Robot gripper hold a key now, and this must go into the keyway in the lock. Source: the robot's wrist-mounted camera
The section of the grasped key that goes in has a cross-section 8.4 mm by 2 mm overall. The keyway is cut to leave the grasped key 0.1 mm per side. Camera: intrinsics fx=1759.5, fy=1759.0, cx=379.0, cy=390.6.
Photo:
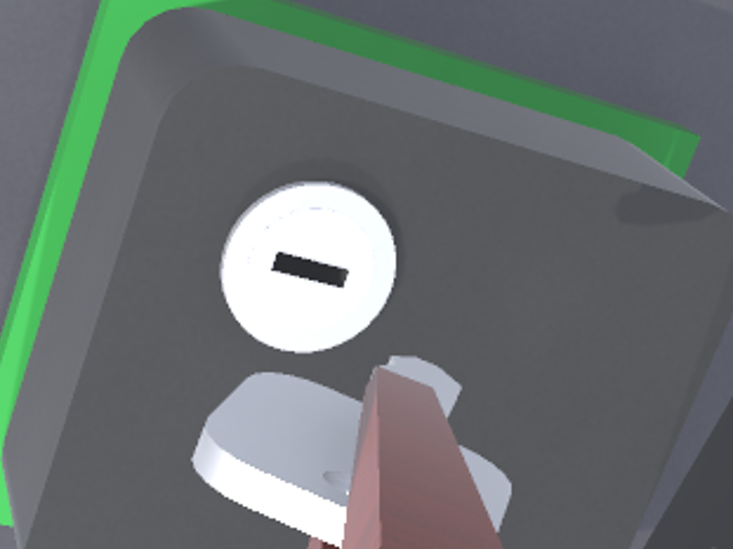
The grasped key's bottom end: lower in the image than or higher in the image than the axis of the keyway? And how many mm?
1.5 mm lower
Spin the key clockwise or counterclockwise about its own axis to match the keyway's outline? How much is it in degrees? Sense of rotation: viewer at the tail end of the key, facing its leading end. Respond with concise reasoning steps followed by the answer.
Across its leading end, its midline runs from (411, 365) to (434, 376)
Matched to the keyway, that would run from (411, 366) to (434, 375)
So it's rolled about 2° clockwise
Answer: 2 deg counterclockwise
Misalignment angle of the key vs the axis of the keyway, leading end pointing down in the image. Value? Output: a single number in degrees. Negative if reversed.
9
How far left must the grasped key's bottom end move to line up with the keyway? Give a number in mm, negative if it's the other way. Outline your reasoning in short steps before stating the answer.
Leading end at (423, 370), keyway at (310, 269)
Gap along the axis ≈ 26.4 mm
Pushed straight in, it lands at (354, 277)
Its miss has a component of 43.8 px right
Scale that way ≈ 8.8 px/mm
Offset = 43.8 / 8.8 = 5.0 mm
Answer: 5.0
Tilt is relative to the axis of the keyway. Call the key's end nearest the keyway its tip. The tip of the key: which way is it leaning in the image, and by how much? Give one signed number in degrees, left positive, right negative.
-26°
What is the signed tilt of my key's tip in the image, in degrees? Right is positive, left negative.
26°
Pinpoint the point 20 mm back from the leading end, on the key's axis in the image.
(387, 427)
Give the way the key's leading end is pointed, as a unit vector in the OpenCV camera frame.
[0.18, -0.26, 0.95]
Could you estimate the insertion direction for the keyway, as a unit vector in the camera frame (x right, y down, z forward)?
[-0.27, -0.40, 0.88]
